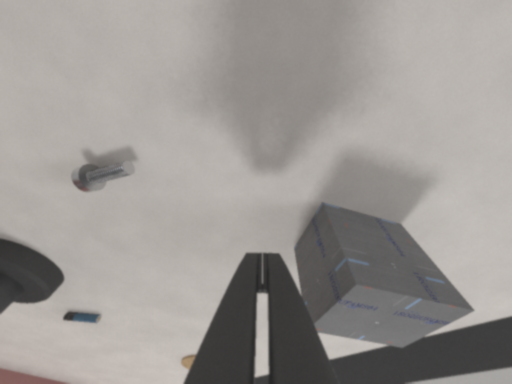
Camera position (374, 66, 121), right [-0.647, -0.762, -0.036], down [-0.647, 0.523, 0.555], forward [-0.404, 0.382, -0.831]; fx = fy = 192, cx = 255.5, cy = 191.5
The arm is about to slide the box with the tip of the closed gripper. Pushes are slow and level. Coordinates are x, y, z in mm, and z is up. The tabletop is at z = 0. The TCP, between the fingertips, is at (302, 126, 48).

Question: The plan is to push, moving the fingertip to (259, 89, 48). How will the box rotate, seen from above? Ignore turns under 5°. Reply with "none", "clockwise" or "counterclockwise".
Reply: clockwise

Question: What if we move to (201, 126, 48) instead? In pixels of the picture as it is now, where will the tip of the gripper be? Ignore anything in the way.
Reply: (342, 319)

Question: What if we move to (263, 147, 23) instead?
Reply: (272, 264)

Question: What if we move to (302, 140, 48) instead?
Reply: (245, 263)

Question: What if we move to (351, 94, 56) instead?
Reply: (244, 173)

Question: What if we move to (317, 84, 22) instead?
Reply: (302, 176)

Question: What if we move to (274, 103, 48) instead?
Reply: (321, 263)

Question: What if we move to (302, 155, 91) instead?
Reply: (213, 358)
